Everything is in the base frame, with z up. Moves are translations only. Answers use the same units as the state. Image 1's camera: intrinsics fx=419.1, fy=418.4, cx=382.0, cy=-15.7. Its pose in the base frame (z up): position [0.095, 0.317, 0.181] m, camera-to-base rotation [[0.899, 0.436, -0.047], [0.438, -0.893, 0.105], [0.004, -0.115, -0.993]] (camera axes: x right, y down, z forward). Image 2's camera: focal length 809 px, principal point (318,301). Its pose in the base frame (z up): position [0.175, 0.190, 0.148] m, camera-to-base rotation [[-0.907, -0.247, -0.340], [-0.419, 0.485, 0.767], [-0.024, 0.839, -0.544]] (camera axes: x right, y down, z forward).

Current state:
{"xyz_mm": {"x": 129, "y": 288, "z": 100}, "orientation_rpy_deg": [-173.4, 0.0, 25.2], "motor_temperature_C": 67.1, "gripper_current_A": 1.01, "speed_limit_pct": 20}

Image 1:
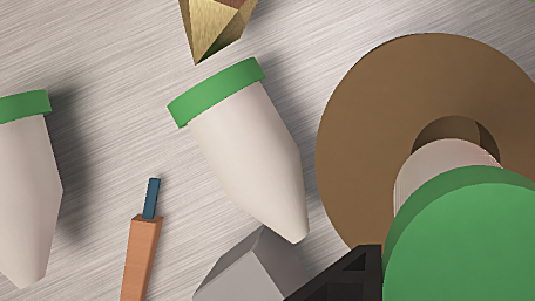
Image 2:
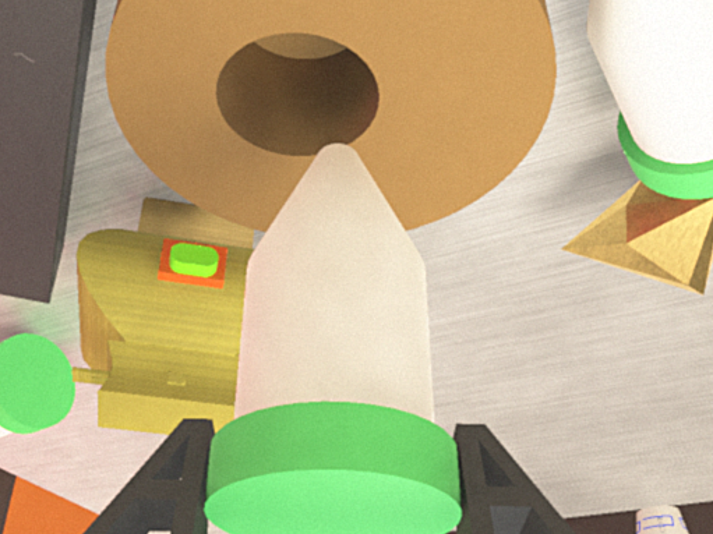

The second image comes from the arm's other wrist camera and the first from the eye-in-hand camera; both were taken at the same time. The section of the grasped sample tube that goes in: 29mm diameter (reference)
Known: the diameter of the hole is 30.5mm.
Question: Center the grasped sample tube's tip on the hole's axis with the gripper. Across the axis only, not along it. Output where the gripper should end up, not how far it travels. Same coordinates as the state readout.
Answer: {"x": 137, "y": 289, "z": 100}
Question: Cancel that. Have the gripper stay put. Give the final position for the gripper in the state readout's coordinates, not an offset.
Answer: {"x": 129, "y": 288, "z": 100}
